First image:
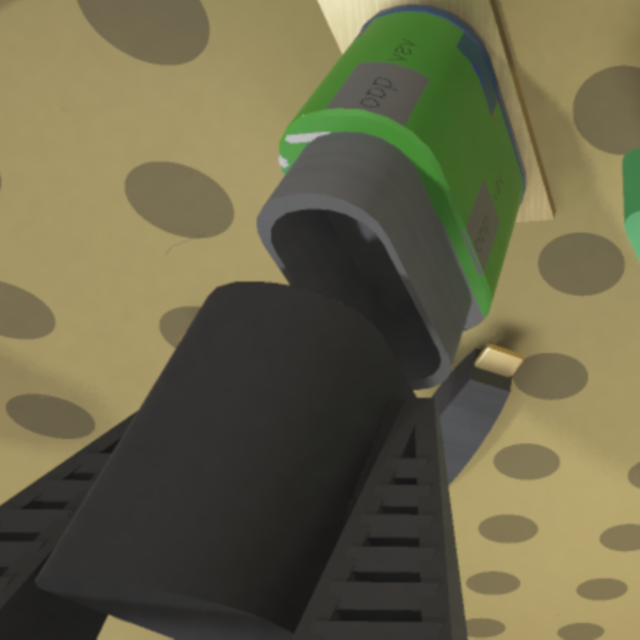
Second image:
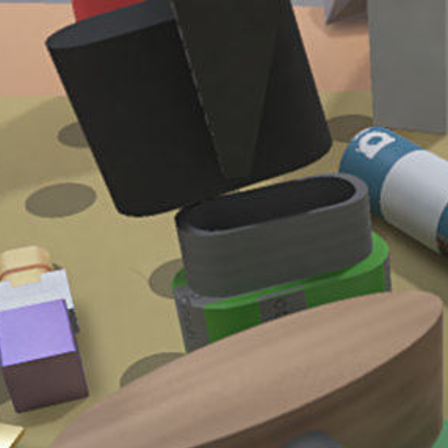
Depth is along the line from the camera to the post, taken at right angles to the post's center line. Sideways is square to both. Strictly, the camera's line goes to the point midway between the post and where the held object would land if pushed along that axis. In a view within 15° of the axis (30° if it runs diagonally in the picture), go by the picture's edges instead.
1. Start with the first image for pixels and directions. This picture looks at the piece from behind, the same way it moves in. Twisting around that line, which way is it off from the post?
Clockwise.
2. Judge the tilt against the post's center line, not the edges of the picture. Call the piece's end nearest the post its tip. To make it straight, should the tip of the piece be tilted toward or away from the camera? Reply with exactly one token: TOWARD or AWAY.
AWAY
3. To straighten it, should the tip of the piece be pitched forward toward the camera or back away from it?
The tip should be pitched back away from the camera.
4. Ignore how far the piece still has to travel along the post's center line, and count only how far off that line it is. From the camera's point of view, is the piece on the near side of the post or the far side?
The far side.
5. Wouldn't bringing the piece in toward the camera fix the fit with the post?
Yes
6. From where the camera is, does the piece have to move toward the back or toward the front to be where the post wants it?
front
